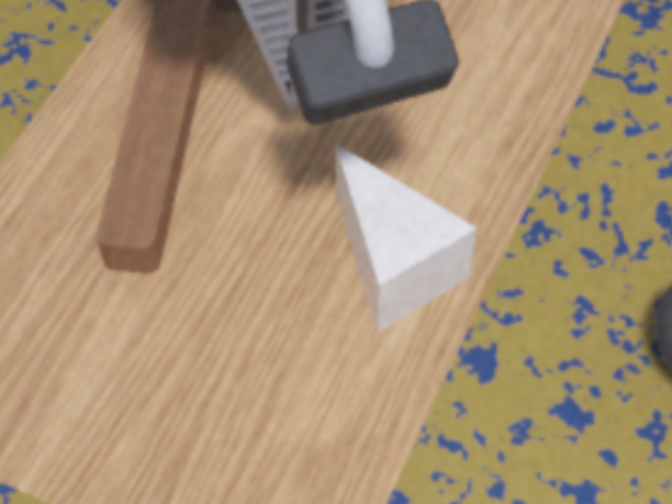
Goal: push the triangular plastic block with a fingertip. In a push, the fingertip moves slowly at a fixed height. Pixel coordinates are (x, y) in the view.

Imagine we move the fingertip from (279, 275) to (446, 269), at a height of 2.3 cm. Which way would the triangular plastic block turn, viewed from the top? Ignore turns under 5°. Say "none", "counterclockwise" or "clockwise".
counterclockwise
